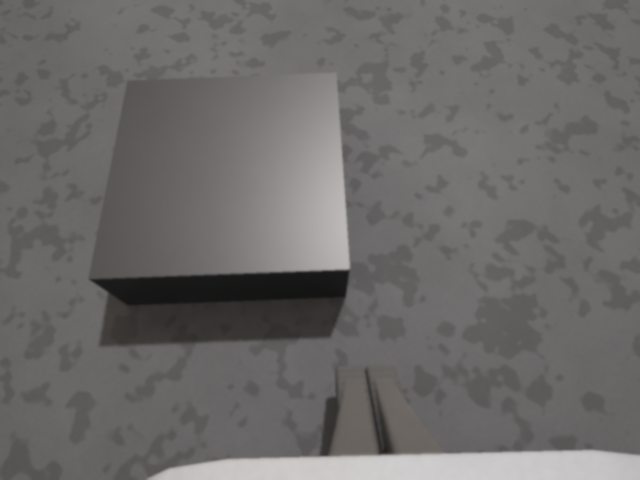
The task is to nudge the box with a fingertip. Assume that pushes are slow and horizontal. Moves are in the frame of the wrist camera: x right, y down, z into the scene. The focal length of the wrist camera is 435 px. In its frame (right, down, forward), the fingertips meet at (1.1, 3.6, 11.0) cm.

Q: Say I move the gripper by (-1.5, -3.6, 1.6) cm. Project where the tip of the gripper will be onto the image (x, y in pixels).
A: (307, 242)

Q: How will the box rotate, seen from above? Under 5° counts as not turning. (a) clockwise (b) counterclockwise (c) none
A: b

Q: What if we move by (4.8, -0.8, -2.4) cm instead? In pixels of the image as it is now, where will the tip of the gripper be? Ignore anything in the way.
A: (622, 381)

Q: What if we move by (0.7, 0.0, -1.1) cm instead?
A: (400, 398)
